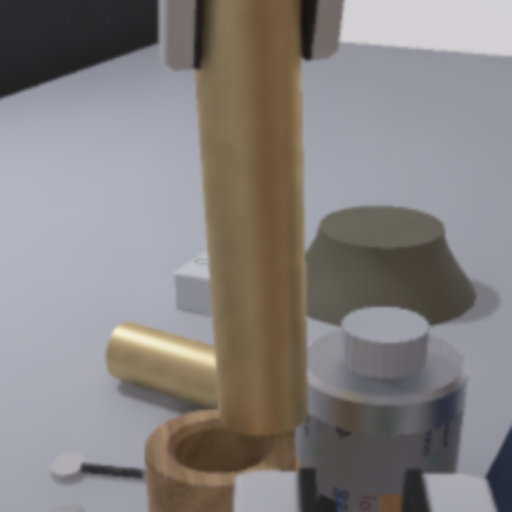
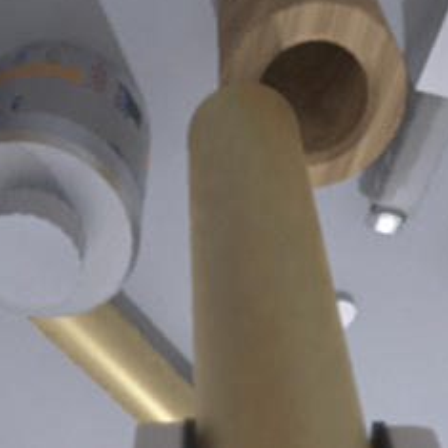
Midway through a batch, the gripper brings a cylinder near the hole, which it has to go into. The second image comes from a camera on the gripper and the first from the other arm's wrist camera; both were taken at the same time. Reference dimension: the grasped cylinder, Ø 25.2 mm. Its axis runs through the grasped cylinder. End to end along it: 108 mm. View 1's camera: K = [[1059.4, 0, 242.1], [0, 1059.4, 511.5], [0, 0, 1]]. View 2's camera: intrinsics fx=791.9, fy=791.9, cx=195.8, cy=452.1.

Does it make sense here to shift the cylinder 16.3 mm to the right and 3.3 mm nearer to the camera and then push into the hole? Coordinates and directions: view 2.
Not yet. Swing the cylinder's tail end 2 degrees nearer to the camera, pivoting on its tip. Then make that move, and slide it straight in.

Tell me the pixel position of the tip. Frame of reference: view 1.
(263, 413)

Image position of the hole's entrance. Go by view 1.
(220, 444)

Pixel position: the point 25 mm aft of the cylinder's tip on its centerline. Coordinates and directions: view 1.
(259, 331)

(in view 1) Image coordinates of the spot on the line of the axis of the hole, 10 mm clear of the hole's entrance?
(219, 412)

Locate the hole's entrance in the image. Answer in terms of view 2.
(312, 103)

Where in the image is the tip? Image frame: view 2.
(242, 138)

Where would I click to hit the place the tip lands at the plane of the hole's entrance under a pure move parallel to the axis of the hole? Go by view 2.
(242, 131)

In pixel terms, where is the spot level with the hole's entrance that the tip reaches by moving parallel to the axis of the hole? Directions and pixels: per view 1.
(263, 423)

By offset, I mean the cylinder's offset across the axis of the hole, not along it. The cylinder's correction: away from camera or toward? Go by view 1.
Toward the camera.

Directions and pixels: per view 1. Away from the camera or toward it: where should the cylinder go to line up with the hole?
Toward it
